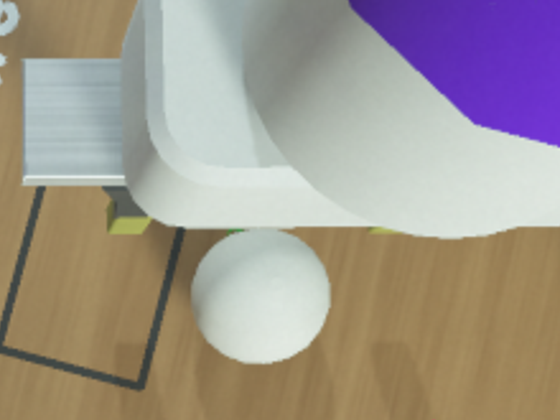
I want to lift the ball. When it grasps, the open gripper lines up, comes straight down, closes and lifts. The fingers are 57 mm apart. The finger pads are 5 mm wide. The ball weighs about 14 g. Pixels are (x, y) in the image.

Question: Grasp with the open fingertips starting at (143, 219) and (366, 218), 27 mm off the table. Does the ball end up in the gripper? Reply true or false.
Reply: false
